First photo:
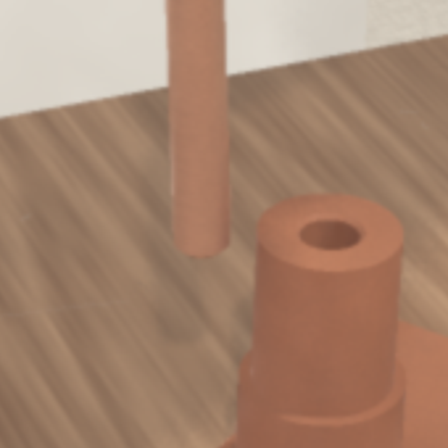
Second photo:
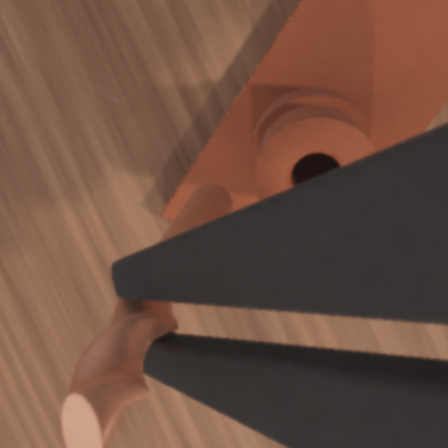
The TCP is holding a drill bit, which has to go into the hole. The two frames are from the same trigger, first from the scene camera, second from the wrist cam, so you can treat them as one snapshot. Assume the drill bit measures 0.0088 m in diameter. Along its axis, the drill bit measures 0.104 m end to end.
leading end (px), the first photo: (202,244)
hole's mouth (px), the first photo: (330,231)
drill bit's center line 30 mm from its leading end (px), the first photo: (197,75)
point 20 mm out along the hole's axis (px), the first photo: (336,118)
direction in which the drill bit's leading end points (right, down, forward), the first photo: [-0.01, 0.89, 0.46]
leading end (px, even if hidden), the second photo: (210,204)
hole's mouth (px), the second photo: (316,177)
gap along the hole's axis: 0.4 mm
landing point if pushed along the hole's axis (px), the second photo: (210,204)
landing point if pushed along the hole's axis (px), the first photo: (202,246)

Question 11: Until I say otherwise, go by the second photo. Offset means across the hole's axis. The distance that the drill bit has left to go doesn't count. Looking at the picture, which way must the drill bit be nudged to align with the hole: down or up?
Up

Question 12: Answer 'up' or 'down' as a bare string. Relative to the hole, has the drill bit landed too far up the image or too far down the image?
down

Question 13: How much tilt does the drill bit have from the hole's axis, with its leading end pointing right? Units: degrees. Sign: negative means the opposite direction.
3

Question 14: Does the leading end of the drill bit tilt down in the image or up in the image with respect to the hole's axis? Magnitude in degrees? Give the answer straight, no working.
up, 2 degrees

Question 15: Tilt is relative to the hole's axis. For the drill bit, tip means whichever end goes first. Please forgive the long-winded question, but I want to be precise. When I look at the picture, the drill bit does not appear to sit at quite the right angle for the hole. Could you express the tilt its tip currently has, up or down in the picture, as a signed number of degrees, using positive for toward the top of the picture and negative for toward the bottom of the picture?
+2°

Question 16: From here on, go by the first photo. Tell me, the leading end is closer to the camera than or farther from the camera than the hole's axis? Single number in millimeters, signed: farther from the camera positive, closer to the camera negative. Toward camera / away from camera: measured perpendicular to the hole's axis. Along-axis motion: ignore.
-5.9

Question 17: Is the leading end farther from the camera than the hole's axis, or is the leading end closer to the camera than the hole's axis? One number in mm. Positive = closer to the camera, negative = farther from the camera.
5.9

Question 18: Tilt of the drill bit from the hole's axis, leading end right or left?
right

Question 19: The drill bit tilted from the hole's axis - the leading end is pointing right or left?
right
